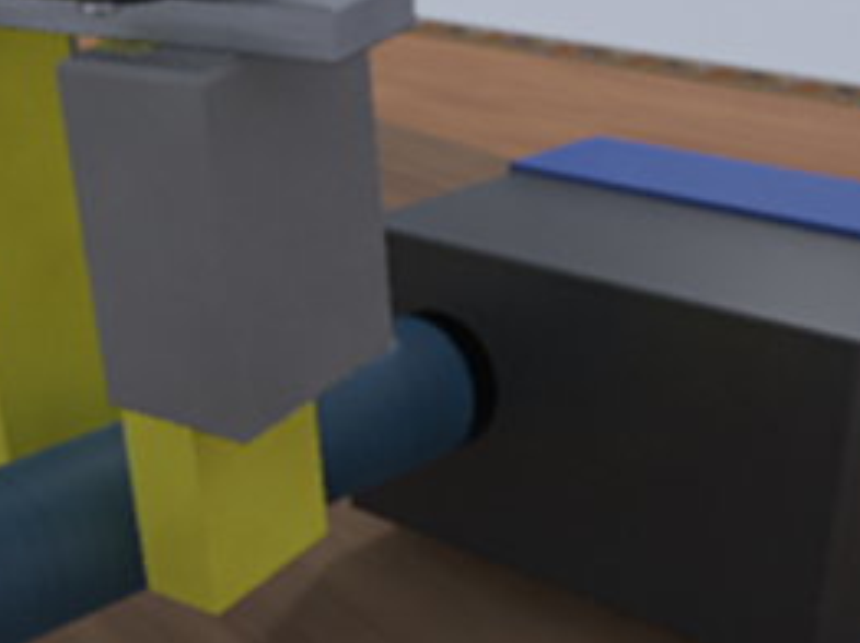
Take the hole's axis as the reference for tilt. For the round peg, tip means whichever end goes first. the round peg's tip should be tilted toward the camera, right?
no
